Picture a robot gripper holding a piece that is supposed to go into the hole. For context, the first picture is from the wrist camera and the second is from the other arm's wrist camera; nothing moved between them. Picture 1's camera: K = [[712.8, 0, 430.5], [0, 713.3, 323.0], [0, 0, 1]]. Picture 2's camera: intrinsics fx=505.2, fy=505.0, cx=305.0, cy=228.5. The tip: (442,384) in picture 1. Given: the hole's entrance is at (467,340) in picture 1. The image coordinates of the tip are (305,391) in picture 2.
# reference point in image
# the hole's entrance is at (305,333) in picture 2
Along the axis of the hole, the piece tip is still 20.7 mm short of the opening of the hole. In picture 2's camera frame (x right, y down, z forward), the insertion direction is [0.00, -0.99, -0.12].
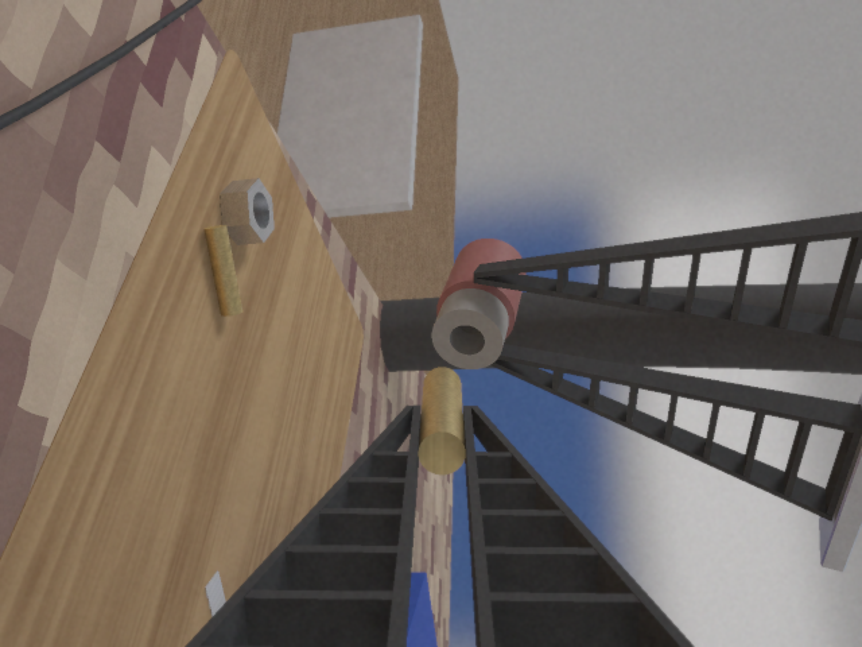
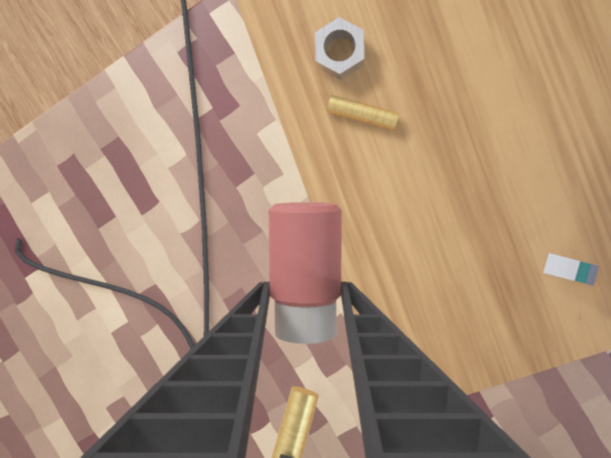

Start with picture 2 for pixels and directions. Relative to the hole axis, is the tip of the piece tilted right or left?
right
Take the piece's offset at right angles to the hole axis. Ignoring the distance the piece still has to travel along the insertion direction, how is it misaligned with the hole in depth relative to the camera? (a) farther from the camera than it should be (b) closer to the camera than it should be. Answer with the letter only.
a
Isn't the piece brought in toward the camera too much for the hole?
No
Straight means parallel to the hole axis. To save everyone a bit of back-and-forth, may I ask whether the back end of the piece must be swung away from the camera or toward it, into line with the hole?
Away
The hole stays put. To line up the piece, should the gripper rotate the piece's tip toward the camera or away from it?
Rotate the tip 13° toward the camera.
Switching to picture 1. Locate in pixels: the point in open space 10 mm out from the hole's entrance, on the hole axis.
(460,361)
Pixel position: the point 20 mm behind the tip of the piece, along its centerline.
(442,417)
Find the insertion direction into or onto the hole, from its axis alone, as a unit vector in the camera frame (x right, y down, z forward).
[0.23, -0.54, 0.81]
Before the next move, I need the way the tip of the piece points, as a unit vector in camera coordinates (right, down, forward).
[0.02, -0.28, 0.96]
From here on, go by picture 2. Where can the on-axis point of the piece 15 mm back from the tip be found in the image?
(292,436)
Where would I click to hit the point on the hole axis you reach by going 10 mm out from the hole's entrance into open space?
(305,363)
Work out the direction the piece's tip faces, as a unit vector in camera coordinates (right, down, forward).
[0.28, -0.95, 0.11]
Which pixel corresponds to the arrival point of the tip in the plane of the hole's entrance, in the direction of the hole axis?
(305,330)
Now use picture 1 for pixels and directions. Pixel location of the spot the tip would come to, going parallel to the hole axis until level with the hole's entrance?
(458,339)
